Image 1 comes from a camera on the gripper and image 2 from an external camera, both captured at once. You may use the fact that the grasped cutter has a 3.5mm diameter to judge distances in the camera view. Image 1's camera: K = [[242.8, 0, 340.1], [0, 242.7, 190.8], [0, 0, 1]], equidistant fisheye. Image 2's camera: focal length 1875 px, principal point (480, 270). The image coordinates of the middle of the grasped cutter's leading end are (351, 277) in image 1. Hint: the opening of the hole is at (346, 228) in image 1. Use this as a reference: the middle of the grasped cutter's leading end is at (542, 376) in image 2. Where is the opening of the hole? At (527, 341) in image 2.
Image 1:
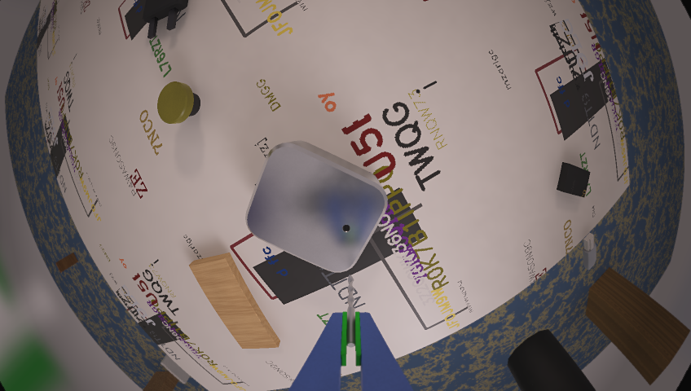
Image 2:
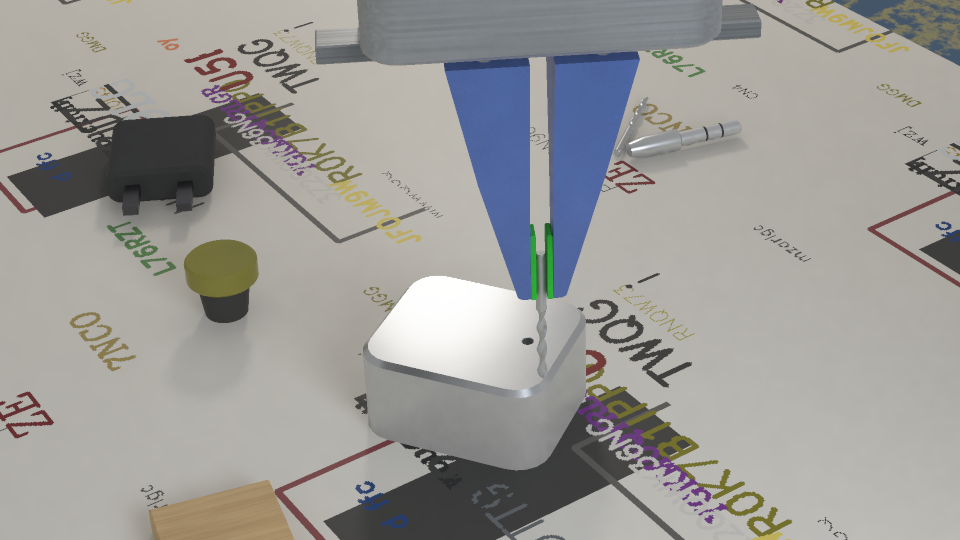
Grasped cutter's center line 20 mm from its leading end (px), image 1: (351, 299)
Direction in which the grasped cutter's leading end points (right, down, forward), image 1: [0.04, -0.24, 0.97]
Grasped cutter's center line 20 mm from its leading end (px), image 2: (541, 327)
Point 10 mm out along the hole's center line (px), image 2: (527, 317)
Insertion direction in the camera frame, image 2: [0.03, 0.83, 0.56]
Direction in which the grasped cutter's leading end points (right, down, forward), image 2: [0.03, 0.83, 0.56]
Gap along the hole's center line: 5.3 mm
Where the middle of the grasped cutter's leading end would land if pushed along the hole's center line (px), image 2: (542, 388)
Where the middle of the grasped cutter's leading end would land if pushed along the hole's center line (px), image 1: (351, 271)

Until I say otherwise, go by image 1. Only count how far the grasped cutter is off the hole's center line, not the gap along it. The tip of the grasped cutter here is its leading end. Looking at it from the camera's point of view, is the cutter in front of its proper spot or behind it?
behind

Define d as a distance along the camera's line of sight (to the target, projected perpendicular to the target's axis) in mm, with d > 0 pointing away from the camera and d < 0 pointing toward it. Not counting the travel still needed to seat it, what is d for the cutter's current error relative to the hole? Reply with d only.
27.2

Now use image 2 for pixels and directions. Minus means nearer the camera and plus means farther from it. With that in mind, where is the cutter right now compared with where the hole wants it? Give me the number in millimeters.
-26.9 mm

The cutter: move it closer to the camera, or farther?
Farther
